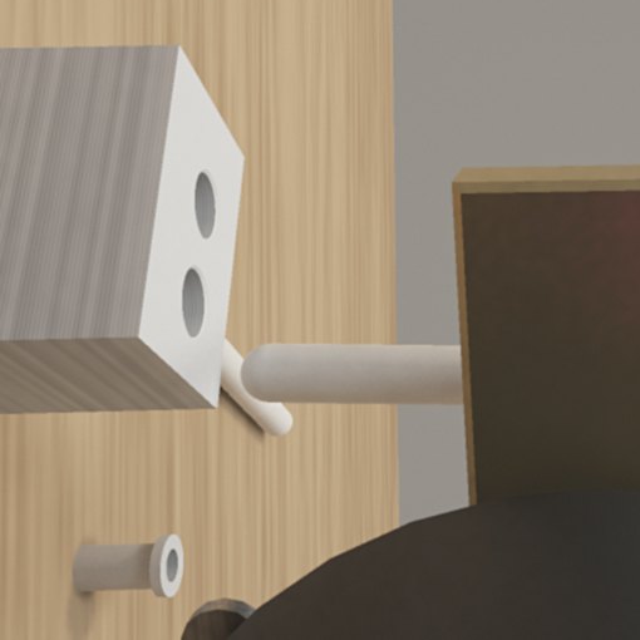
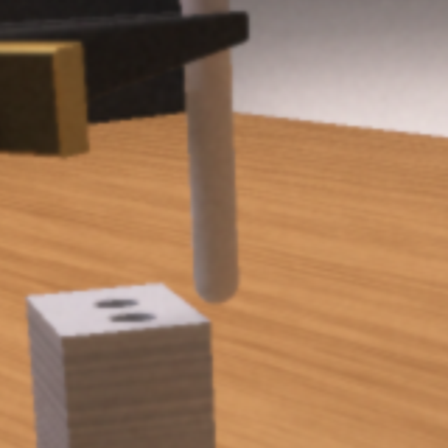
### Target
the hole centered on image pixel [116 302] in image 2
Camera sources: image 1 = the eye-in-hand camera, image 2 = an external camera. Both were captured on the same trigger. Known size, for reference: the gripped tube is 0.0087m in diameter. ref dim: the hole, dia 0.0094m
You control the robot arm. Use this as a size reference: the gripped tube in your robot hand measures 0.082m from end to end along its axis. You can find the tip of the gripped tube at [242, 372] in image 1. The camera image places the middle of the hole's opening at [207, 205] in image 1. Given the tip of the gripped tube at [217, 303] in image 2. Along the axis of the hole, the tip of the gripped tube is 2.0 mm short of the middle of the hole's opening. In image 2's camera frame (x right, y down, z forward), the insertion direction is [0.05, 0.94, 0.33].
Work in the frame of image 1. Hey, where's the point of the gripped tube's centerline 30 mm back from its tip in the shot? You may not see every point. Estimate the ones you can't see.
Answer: [446, 375]
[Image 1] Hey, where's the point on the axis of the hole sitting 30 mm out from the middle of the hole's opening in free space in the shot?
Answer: [422, 201]
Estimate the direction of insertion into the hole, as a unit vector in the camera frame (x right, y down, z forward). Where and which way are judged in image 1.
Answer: [-1.00, 0.02, -0.02]
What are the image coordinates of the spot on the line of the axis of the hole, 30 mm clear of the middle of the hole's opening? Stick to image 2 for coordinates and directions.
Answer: [108, 152]
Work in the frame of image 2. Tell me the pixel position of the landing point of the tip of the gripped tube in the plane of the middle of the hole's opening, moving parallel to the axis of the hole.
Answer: [217, 313]
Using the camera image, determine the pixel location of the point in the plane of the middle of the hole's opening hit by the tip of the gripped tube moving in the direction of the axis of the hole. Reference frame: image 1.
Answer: [228, 373]
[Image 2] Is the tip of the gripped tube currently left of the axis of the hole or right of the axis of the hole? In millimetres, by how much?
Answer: Right, 19.8 mm
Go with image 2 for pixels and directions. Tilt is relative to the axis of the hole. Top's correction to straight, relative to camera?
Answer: 3° away from the camera.
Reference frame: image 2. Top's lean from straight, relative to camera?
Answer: 3° toward the camera.
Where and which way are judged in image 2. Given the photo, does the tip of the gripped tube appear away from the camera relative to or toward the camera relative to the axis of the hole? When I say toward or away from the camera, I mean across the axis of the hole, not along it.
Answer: Toward
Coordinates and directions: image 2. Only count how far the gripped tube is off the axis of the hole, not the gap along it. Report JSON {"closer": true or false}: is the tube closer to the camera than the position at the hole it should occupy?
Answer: {"closer": true}
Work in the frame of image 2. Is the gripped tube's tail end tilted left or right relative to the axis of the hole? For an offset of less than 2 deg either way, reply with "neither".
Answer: neither
